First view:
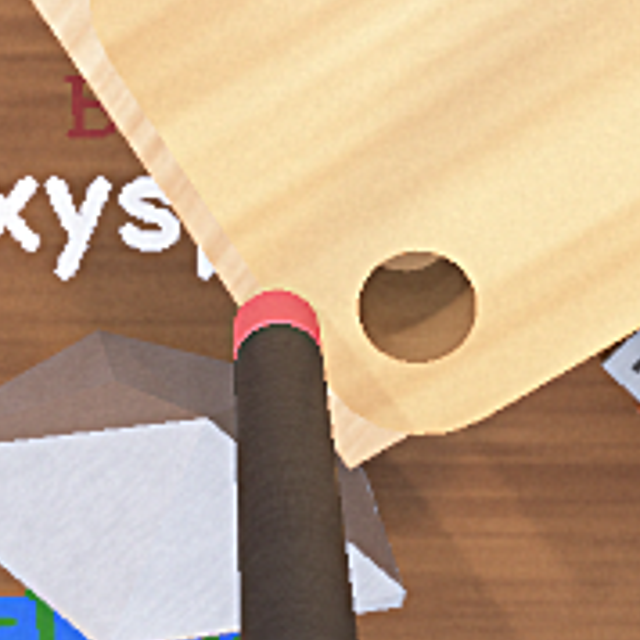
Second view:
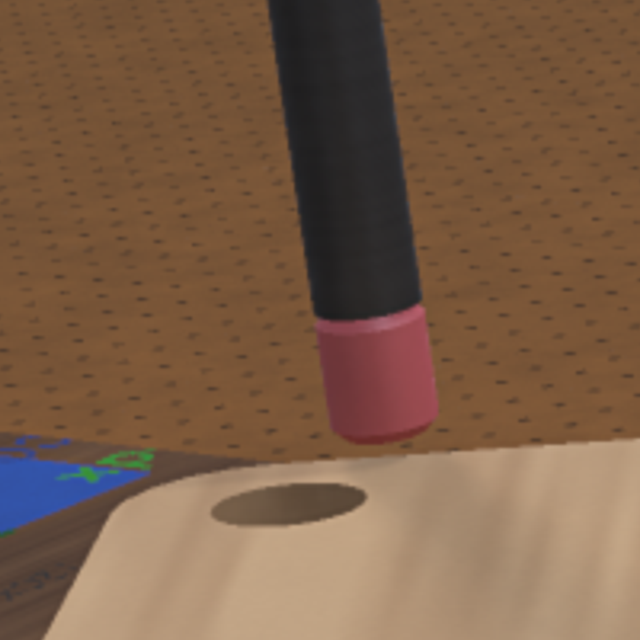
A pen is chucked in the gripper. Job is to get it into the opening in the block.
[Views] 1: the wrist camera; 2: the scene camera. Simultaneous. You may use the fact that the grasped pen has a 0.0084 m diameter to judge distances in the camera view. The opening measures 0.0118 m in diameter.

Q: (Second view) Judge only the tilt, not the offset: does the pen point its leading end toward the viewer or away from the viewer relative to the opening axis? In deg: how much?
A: 1° away
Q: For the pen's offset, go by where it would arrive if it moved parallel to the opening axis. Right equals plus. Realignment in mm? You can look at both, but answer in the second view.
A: -7.9 mm
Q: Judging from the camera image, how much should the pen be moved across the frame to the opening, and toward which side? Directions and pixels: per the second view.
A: 7.9 mm toward the left
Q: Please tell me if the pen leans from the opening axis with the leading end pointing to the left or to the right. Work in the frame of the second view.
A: right
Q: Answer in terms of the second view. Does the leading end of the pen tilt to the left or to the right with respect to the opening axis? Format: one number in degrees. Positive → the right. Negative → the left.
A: 2
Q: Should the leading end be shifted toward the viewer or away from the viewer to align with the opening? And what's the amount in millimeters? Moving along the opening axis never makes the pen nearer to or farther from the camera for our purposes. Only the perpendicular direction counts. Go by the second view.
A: 11.5 mm toward
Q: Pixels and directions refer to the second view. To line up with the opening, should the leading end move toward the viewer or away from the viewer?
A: toward
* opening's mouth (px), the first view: [417, 307]
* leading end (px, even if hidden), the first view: [276, 326]
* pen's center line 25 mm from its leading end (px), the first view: [283, 429]
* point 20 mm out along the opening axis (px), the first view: [427, 381]
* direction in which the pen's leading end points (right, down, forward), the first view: [-0.04, -0.32, 0.95]
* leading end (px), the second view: [386, 432]
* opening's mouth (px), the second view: [288, 504]
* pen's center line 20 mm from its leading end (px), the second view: [349, 178]
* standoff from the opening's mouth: 1.7 mm
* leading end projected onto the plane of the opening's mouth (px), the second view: [388, 454]
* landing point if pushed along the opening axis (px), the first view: [276, 320]
